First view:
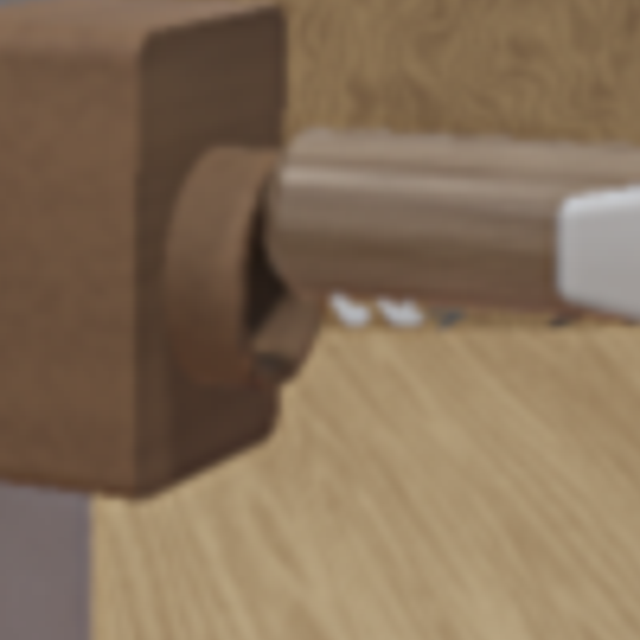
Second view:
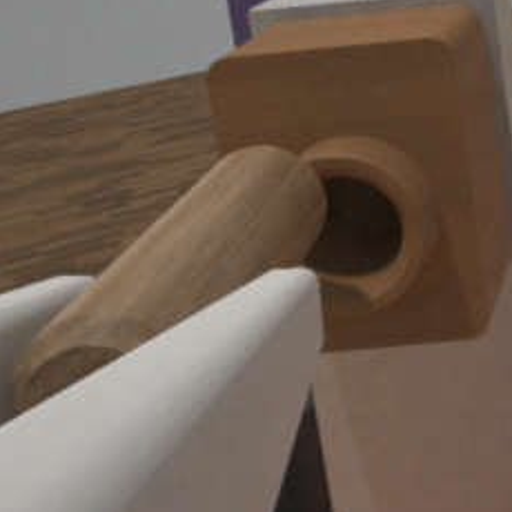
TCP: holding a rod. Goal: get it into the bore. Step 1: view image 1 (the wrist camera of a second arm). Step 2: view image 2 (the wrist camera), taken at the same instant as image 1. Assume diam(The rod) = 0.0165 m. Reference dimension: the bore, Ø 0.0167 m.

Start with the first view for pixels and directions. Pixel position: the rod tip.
(286, 210)
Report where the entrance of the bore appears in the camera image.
(286, 272)
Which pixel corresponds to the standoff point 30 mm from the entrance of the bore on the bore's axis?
(571, 300)
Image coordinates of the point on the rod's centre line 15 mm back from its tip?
(434, 220)
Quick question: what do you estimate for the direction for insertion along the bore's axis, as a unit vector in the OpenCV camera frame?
[-0.88, -0.07, 0.47]
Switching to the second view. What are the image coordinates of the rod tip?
(268, 199)
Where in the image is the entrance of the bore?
(340, 237)
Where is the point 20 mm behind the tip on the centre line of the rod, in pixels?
(218, 260)
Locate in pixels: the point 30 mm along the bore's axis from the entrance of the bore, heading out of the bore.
(259, 346)
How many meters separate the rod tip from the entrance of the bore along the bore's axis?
0.0032 m
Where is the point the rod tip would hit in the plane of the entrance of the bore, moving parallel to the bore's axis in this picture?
(277, 190)
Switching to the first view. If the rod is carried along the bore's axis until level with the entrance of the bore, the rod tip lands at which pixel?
(256, 208)
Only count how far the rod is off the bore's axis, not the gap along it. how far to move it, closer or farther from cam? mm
farther, 9.1 mm
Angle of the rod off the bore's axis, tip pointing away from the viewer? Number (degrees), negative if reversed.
-4
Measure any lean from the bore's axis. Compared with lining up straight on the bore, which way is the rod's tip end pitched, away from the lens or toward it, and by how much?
Toward the lens, 4°
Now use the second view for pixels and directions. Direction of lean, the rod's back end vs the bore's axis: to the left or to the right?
right
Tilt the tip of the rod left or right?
Right
